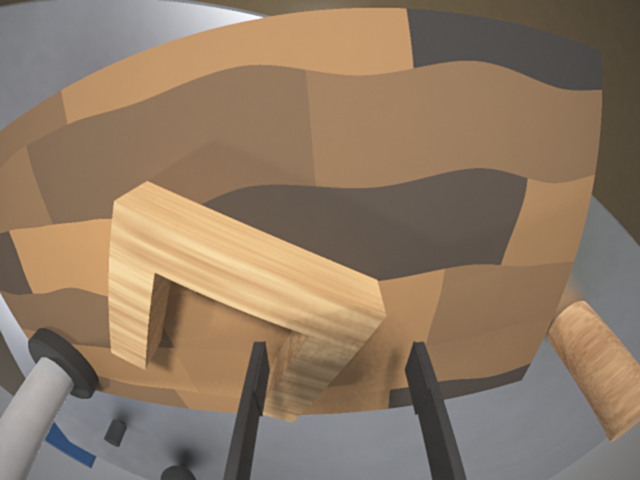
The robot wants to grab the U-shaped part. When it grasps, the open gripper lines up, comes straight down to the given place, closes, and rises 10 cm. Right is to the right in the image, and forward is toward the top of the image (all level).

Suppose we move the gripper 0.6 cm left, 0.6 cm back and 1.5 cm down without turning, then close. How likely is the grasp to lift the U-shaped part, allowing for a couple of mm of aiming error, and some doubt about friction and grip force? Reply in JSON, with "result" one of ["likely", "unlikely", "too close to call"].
{"result": "likely"}
